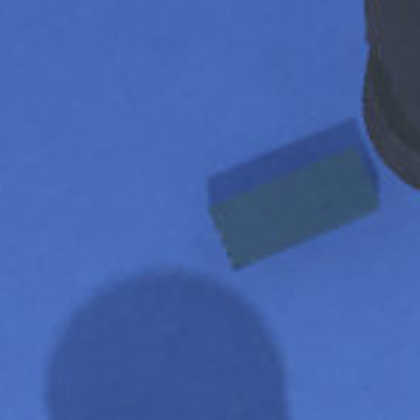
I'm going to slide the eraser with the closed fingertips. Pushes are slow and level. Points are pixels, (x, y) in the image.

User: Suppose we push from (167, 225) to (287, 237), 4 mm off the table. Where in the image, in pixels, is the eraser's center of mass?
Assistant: (294, 209)

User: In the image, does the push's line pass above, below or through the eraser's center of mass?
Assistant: Below it

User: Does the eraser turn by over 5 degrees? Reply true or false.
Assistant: true
